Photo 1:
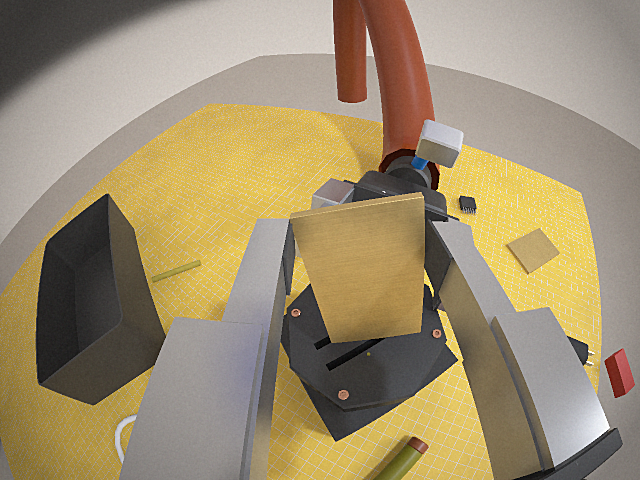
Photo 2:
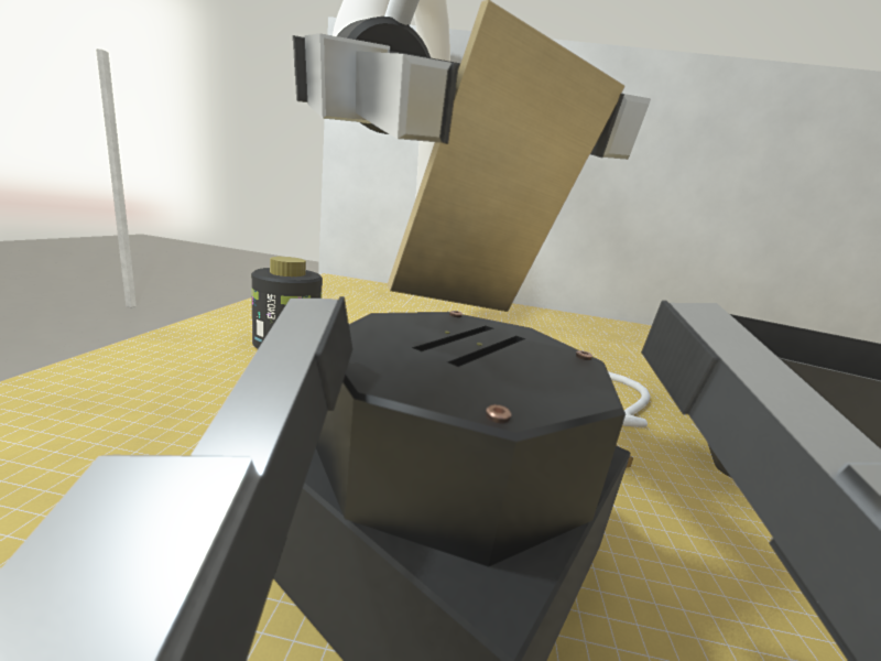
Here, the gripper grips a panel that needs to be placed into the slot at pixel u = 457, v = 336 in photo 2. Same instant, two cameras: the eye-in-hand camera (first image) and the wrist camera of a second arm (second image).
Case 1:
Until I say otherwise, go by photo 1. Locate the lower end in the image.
(375, 335)
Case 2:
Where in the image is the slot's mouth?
(363, 347)
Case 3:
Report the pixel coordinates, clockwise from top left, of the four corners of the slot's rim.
(325, 364), (395, 323), (399, 329), (329, 371)
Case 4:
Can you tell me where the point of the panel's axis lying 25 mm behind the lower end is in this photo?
(371, 305)
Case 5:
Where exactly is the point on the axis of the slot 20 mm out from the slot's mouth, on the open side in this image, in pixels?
(365, 336)
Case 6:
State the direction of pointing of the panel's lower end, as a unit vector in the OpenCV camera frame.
[0.22, 0.81, 0.54]
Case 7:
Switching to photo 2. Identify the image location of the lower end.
(451, 299)
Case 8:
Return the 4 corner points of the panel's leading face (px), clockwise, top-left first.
(386, 285), (502, 306), (507, 312), (389, 291)
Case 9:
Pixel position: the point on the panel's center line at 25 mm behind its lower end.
(479, 234)
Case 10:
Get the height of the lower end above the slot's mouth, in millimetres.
14.8
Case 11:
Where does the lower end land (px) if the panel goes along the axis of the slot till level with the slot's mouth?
(445, 338)
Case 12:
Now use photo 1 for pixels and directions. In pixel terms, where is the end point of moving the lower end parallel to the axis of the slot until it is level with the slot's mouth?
(373, 343)
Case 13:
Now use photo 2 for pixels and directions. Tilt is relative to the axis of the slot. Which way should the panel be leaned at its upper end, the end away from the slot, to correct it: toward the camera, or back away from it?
Back away from it
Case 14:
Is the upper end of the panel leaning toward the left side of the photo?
No
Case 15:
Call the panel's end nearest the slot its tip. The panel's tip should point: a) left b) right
b
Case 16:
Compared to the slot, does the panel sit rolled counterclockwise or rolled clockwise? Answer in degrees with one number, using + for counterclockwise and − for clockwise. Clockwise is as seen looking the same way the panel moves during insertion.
-29
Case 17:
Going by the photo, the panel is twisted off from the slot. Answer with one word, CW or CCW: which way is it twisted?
CW
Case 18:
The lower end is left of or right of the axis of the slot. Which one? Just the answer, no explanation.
Left
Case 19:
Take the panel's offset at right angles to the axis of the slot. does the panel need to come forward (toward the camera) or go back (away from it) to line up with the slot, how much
back, 4.2 mm
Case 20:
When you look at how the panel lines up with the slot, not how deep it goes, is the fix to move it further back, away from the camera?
Yes
